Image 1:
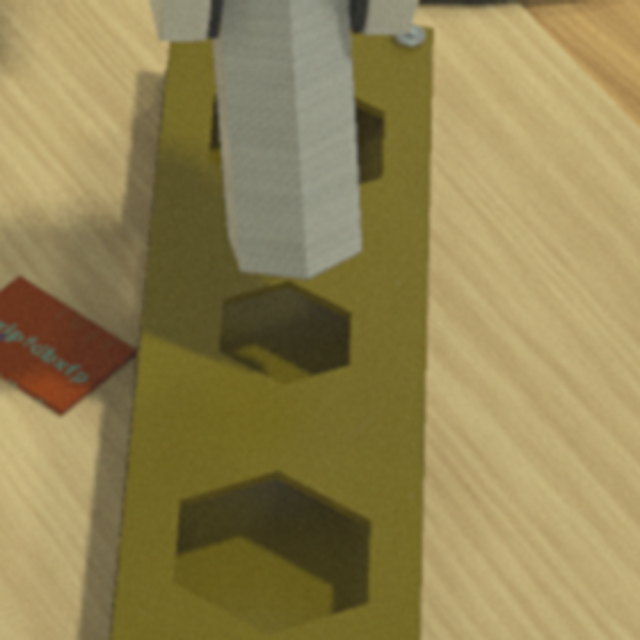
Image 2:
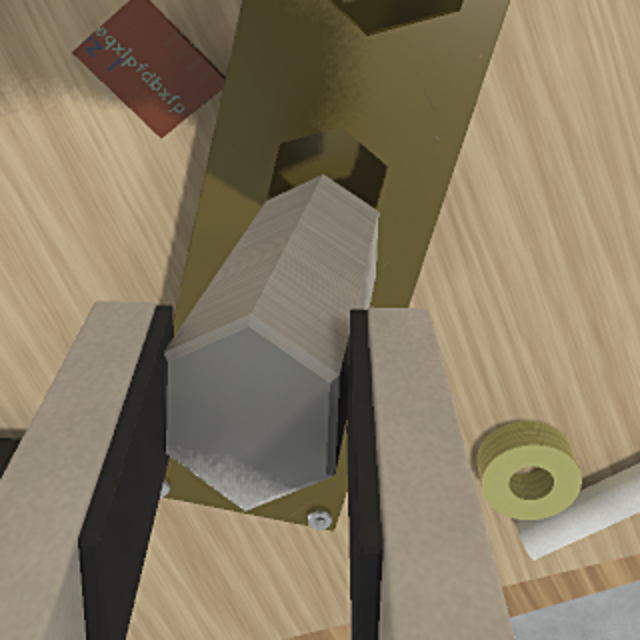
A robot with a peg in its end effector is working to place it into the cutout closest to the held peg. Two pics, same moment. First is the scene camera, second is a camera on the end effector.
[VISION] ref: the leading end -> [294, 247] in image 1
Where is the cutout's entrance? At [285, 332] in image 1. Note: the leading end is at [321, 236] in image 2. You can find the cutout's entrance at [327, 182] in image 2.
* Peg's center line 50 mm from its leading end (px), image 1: [279, 13]
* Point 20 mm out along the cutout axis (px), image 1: [298, 257]
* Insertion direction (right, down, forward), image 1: [-0.03, 0.64, 0.77]
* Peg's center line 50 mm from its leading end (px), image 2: [267, 367]
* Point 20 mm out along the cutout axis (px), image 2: [325, 233]
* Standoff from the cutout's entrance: 22.1 mm
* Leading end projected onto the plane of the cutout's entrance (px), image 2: [323, 179]
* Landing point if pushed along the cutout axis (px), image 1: [281, 329]
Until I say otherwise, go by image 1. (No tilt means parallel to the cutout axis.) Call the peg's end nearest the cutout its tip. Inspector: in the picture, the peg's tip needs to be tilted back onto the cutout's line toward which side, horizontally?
Left
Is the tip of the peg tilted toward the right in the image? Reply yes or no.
yes
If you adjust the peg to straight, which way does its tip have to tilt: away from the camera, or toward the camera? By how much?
Away from the camera, 11 degrees
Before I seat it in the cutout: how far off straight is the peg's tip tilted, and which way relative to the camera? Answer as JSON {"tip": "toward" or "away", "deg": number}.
{"tip": "toward", "deg": 11}
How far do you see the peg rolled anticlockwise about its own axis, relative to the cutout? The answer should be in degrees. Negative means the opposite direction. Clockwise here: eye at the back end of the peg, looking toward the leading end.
12
